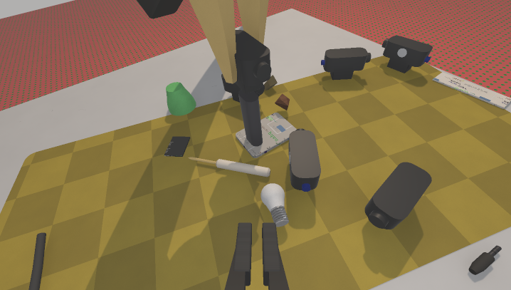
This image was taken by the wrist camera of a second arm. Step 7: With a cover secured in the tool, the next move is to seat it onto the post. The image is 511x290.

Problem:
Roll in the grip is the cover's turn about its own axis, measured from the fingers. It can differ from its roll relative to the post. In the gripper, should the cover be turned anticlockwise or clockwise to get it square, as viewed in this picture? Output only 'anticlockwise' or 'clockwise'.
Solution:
anticlockwise
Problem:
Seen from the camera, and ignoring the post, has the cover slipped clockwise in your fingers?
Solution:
Yes
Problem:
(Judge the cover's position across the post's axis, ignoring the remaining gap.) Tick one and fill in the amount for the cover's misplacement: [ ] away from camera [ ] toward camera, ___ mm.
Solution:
Away from camera, 3 mm
